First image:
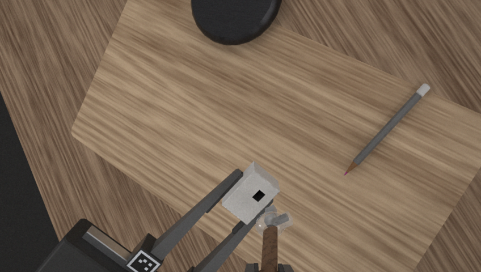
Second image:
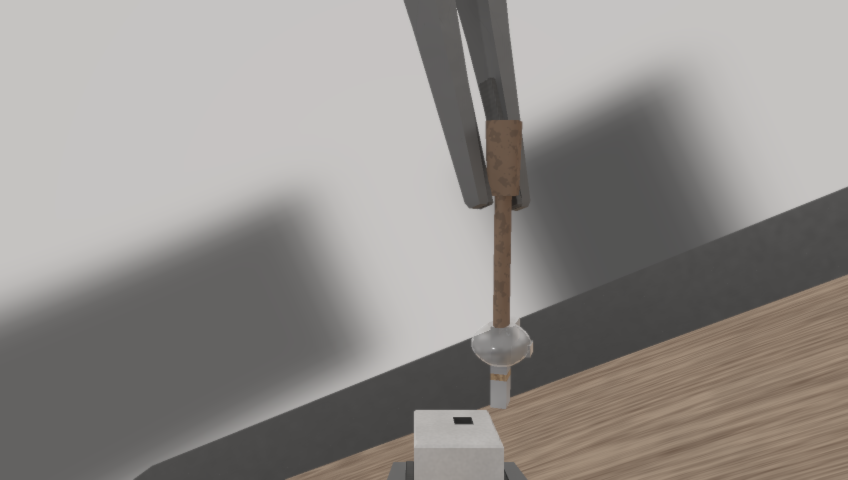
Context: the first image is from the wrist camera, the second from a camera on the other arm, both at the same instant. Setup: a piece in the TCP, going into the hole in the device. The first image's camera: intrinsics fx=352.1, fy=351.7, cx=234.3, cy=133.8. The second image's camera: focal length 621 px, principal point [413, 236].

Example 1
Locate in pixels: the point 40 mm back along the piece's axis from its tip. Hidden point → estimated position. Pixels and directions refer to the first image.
[269, 256]
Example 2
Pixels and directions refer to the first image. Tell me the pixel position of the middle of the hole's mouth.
[258, 195]
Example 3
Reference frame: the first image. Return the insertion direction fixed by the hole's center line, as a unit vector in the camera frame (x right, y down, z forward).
[0.04, -0.26, 0.97]
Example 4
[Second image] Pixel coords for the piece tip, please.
[500, 404]
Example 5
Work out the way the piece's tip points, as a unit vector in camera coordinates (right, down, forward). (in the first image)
[0.11, -0.34, 0.93]
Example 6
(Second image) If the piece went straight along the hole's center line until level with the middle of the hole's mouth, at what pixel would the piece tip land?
[500, 420]
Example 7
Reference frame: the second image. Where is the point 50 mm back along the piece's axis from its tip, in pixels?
[503, 198]
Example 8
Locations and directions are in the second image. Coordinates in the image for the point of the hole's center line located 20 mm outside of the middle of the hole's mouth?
[463, 338]
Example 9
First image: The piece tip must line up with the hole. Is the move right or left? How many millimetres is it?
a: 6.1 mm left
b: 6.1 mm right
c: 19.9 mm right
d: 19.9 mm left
a
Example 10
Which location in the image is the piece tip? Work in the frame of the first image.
[271, 208]
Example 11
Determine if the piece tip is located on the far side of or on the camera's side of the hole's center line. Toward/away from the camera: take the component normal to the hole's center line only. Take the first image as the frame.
far side
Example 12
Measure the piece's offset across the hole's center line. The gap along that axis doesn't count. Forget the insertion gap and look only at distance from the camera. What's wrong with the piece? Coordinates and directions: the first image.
Too far from the camera.
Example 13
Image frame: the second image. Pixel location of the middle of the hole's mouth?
[463, 420]
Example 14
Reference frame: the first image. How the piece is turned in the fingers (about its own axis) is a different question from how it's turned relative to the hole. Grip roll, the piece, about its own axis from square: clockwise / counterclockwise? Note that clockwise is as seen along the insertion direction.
counterclockwise
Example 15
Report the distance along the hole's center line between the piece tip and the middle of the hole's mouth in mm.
3.9 mm
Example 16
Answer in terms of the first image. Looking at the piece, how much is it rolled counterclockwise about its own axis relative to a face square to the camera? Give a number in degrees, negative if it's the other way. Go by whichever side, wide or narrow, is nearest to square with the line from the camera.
31
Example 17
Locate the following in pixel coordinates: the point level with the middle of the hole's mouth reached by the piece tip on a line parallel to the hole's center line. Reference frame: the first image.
[270, 205]
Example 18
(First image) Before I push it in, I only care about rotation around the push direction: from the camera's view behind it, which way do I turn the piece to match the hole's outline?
Counterclockwise
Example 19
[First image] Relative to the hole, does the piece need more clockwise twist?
No.
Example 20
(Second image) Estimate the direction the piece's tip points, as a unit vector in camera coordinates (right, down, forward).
[0.00, 0.99, 0.11]
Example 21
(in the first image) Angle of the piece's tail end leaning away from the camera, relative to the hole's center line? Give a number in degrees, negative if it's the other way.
5
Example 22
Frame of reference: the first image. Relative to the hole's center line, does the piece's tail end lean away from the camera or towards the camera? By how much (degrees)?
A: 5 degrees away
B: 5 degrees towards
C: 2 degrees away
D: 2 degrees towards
A
